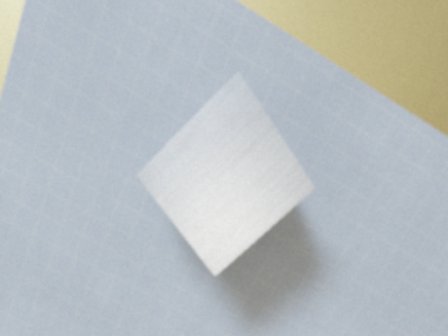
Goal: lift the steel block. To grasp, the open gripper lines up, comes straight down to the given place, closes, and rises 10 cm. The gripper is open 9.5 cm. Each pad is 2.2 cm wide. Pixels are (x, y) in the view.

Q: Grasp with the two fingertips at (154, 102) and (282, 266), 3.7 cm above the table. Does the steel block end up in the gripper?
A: Yes
